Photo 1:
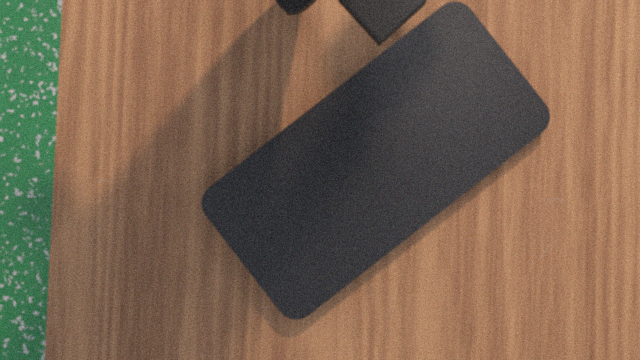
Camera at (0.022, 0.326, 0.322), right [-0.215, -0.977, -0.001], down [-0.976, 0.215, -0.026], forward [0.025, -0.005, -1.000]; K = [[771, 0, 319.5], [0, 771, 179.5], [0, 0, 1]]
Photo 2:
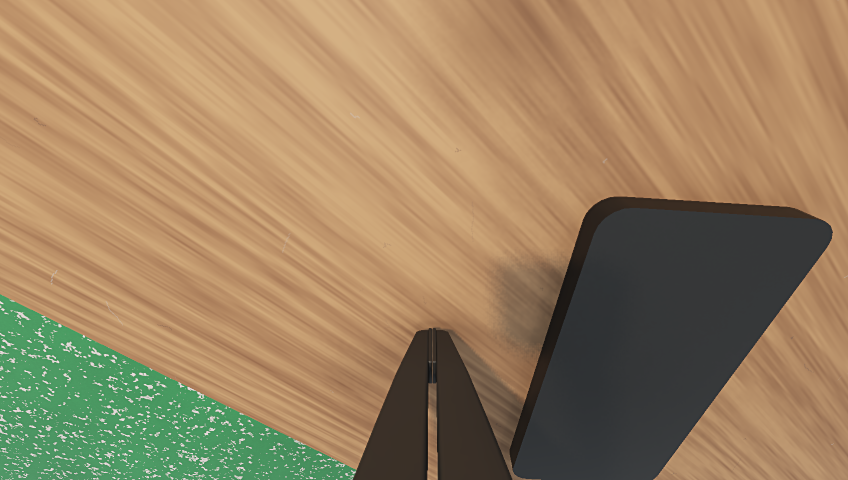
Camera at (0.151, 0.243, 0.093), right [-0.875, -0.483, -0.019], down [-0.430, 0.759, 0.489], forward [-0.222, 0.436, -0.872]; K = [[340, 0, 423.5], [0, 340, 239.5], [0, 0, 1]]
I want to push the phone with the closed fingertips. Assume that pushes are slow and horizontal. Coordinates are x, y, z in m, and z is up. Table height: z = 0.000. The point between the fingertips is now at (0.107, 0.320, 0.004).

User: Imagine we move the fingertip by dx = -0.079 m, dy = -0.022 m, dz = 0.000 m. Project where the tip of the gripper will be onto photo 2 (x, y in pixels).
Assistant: (641, 377)

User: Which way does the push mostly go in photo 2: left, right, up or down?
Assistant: right

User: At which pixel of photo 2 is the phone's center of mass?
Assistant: (627, 374)

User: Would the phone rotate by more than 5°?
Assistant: No

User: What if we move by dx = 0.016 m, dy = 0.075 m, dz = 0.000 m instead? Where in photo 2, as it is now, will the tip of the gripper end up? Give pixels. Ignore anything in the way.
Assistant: (317, 432)
